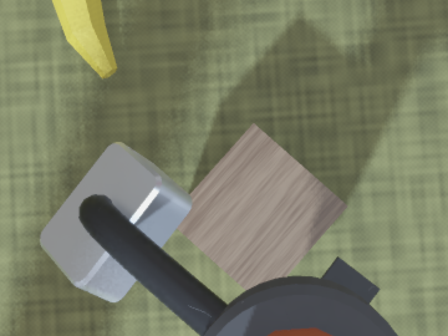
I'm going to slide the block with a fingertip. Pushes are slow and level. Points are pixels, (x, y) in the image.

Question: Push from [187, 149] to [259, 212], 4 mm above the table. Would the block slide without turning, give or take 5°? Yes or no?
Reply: Yes
